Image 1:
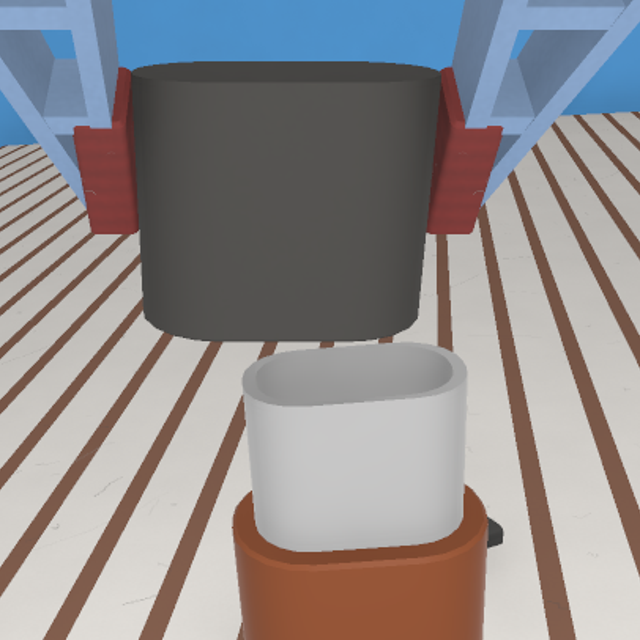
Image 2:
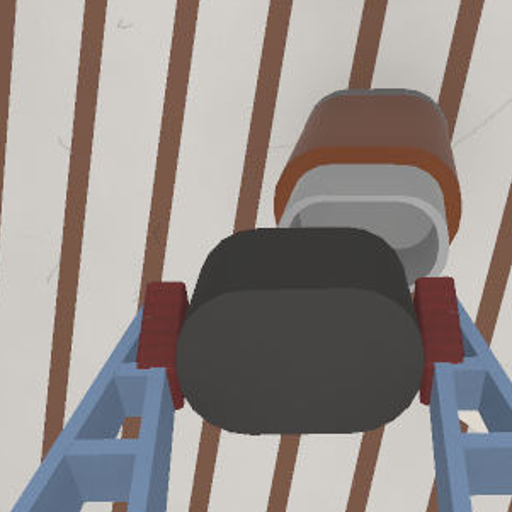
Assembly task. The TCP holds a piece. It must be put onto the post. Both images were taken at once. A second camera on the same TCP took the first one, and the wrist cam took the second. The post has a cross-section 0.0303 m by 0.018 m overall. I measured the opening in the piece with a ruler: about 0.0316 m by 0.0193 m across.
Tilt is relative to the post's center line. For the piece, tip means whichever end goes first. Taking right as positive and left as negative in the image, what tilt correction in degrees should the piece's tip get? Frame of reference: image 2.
5°

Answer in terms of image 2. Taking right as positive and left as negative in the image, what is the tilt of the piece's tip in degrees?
-5°

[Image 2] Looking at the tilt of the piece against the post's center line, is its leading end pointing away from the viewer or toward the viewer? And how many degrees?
1° away

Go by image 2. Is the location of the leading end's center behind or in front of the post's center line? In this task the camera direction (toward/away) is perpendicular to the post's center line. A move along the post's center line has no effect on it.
behind

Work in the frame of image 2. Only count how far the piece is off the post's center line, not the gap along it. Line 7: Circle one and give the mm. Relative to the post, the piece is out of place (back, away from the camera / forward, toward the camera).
Back, away from the camera, 6.0 mm
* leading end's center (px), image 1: [279, 309]
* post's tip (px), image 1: [352, 372]
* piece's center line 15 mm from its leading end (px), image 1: [282, 191]
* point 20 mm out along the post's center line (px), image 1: [348, 230]
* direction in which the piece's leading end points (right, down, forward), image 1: [0.00, 0.90, 0.44]
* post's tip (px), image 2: [362, 245]
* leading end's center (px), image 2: [302, 290]
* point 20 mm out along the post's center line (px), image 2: [356, 284]
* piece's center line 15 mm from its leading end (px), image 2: [301, 325]
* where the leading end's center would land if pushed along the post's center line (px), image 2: [309, 266]
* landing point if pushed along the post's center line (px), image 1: [285, 391]
